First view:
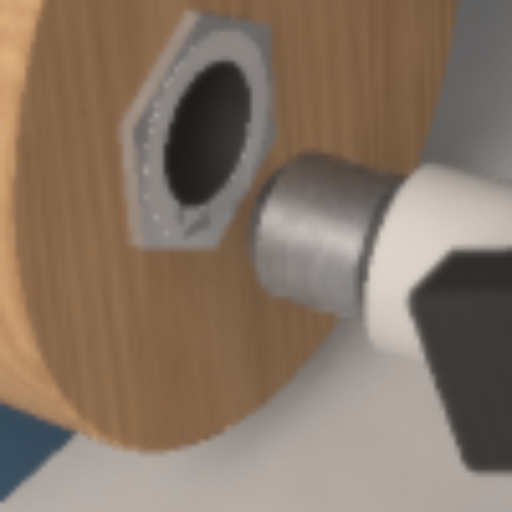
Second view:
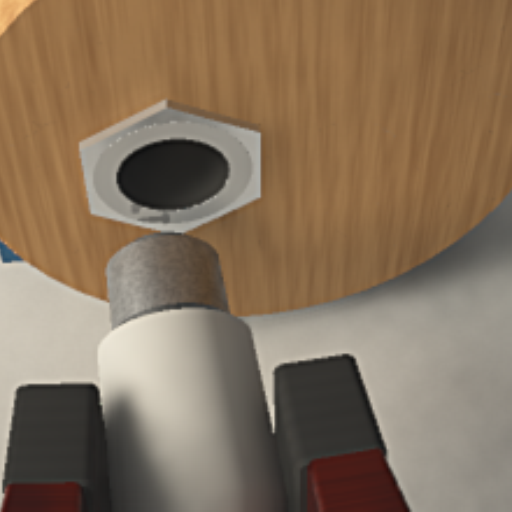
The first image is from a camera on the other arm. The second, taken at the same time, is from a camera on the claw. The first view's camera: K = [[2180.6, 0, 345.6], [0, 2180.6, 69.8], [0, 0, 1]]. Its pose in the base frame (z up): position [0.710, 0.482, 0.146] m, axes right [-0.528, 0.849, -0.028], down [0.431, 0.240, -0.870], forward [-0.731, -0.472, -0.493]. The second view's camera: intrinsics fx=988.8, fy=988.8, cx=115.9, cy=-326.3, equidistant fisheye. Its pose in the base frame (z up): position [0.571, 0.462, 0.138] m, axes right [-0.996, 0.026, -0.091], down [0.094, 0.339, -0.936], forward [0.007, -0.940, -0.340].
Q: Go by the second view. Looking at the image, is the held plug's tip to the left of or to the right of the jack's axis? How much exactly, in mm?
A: Left, 2.4 mm
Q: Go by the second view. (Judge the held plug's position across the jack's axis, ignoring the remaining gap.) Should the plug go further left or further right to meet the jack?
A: right
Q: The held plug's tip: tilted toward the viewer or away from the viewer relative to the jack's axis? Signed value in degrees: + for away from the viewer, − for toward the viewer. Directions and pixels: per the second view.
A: -1
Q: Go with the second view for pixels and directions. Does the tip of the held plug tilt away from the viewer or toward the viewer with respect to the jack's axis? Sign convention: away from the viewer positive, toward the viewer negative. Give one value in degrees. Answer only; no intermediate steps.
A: -1
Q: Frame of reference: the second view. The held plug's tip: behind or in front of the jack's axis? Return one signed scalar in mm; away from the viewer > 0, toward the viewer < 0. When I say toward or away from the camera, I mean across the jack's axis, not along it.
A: 5.0
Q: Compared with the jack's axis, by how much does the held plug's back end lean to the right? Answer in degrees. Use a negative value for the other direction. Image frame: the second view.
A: 3
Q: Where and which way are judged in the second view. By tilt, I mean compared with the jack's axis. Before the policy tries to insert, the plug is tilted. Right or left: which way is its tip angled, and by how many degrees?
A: Left, 3 degrees
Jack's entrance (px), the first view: [208, 134]
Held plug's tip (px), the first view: [275, 216]
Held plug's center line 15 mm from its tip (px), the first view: [421, 260]
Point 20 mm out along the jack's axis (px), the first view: [394, 190]
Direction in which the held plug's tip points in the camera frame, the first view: [-0.88, -0.23, 0.42]
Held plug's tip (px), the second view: [161, 254]
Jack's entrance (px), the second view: [173, 175]
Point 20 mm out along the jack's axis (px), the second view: [186, 304]
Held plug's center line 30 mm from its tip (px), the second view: [194, 469]
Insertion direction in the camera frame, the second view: [-0.03, -0.34, 0.94]
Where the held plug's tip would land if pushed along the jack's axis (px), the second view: [156, 202]
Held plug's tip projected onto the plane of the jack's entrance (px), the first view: [197, 191]
